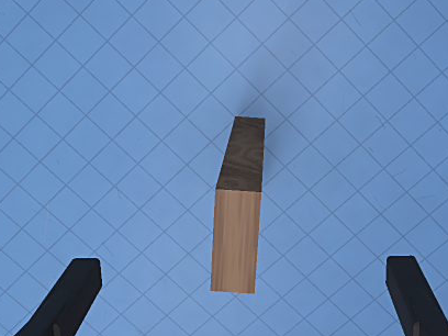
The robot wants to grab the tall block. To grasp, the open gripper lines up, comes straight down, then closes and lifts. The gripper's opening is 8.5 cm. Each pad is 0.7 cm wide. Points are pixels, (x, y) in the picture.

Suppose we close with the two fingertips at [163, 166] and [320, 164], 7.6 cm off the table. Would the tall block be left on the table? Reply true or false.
false
